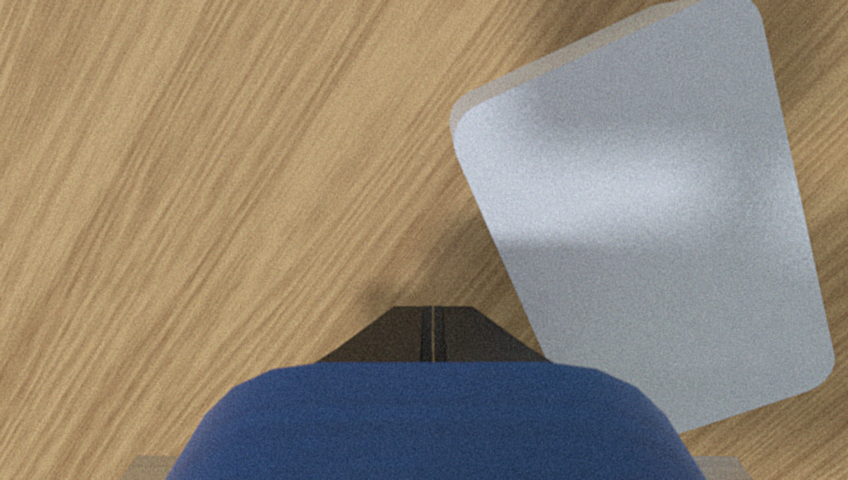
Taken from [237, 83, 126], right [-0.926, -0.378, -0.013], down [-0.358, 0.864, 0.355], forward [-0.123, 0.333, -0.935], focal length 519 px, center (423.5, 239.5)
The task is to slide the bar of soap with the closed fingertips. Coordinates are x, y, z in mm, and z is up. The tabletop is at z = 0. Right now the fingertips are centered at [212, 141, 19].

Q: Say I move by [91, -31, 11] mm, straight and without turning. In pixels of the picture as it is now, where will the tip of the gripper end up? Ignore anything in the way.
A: [20, 48]

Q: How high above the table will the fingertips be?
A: 29 mm

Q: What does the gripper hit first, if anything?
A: Nothing

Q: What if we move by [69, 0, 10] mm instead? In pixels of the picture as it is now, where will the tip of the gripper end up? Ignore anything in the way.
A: [117, 241]

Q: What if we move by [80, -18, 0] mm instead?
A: [108, 130]

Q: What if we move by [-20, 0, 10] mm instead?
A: [514, 382]

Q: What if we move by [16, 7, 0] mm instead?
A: [361, 331]

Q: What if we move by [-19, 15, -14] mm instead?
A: [476, 371]

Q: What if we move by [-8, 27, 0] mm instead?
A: [422, 427]
